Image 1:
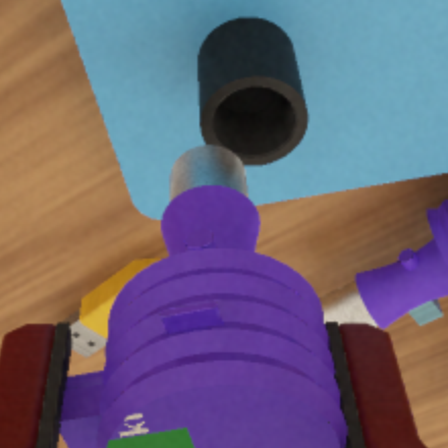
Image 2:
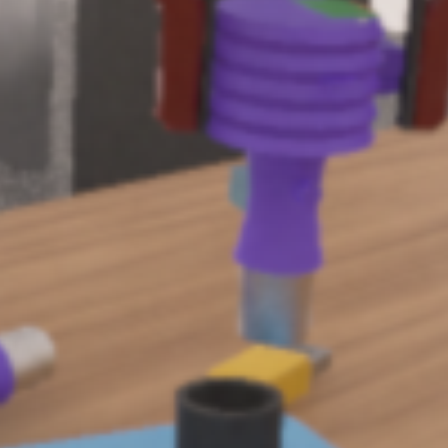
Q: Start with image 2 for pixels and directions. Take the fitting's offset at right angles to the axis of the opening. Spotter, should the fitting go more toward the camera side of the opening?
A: Yes
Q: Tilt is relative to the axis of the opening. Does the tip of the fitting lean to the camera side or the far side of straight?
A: It leans to the far side, by 4°.
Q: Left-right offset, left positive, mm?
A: -7 mm
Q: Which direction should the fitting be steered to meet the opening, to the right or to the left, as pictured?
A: It should be steered to the left.
